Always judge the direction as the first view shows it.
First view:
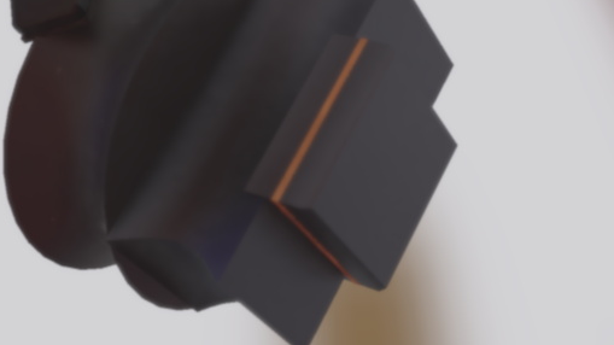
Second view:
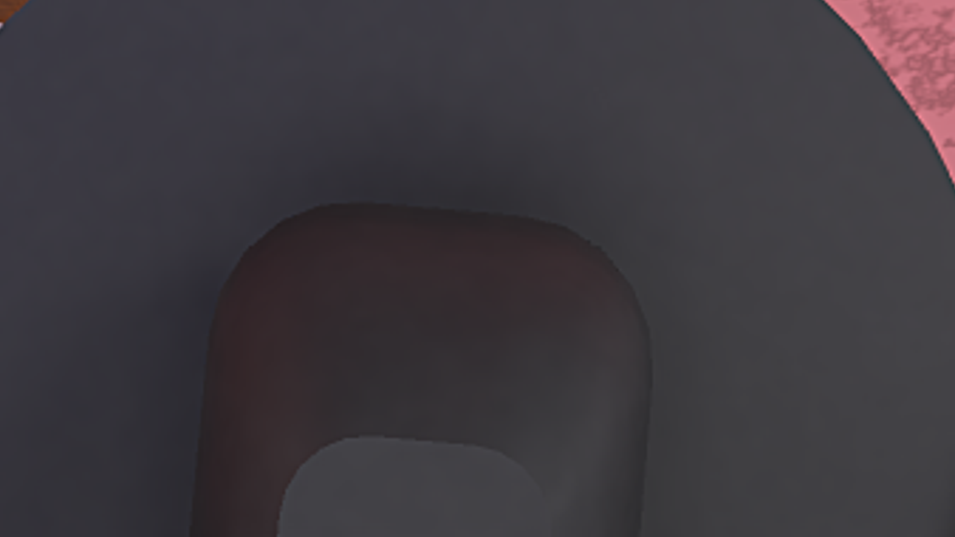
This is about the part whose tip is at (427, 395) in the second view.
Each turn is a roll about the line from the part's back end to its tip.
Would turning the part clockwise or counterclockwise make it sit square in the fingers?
clockwise
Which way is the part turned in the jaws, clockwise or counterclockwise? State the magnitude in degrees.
4 deg counterclockwise
